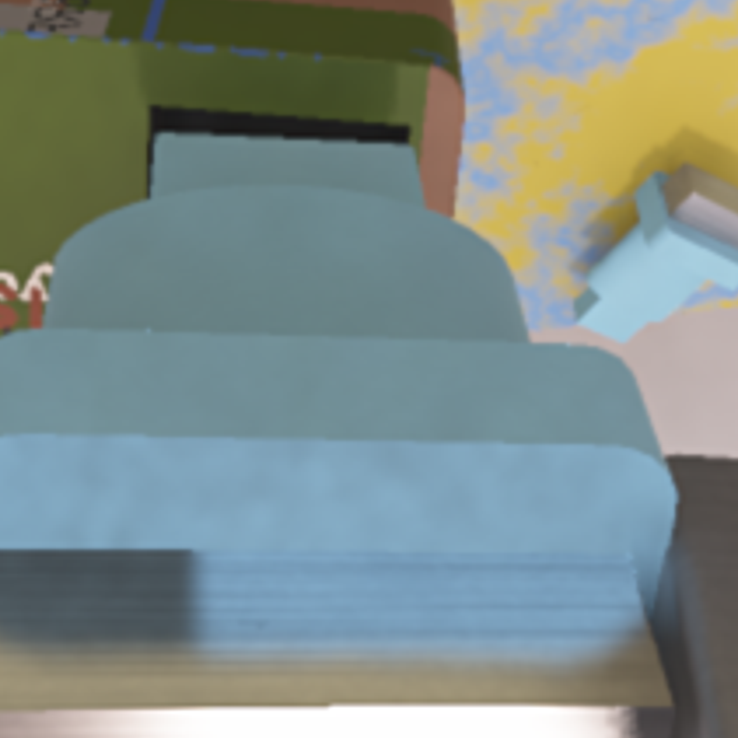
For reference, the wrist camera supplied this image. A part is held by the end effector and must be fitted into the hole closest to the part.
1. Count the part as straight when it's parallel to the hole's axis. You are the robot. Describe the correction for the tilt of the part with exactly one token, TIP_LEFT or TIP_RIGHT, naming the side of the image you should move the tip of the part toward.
TIP_RIGHT
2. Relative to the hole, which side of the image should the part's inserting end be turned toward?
Right
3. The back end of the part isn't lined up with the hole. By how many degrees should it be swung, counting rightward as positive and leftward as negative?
-4°
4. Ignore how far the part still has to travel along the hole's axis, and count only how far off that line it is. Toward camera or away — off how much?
2 mm toward the camera.
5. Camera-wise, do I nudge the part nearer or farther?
farther
